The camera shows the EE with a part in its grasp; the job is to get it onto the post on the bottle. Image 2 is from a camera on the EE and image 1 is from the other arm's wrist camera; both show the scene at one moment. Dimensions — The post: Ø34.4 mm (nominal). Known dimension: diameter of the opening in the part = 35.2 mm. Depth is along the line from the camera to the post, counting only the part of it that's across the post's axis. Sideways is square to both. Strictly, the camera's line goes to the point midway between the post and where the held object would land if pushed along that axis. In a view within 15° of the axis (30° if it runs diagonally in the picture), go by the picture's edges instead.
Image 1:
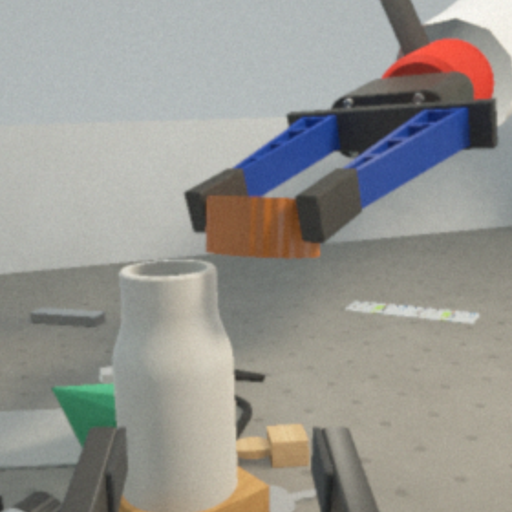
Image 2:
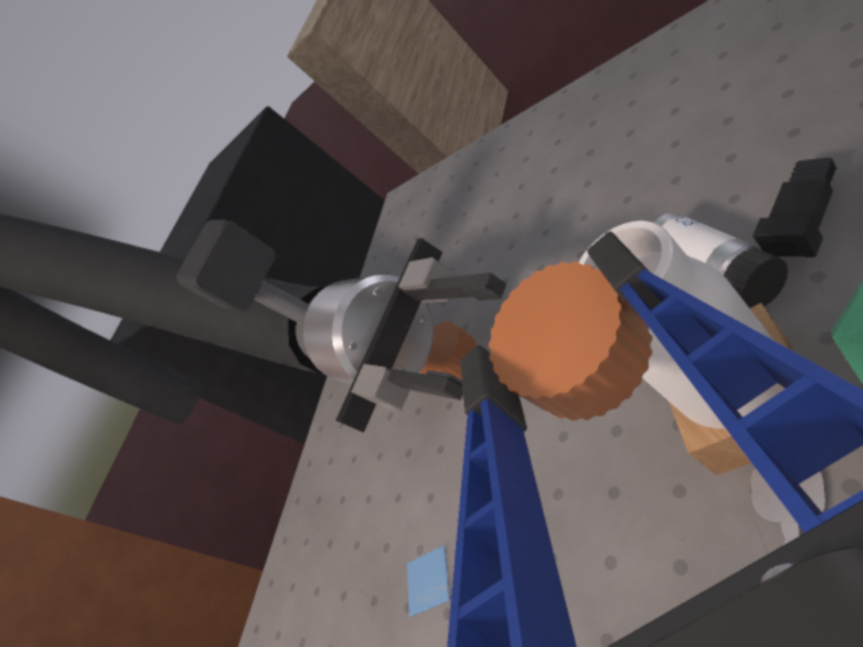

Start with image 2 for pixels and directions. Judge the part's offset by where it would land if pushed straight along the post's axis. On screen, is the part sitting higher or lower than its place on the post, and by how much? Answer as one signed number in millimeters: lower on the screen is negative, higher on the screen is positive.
-27 mm
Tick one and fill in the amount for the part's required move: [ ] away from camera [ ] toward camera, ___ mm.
Away from camera, 21 mm
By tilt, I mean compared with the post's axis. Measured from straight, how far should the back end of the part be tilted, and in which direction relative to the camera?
7°, away from the camera
